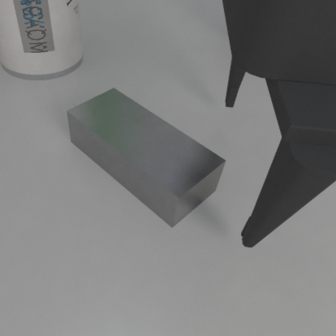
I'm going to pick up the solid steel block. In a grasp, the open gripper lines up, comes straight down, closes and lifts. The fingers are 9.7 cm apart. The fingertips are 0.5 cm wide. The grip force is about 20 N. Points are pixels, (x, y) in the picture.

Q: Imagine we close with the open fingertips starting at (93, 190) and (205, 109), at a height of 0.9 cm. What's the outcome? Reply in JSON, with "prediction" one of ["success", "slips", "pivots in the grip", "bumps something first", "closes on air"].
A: {"prediction": "success"}
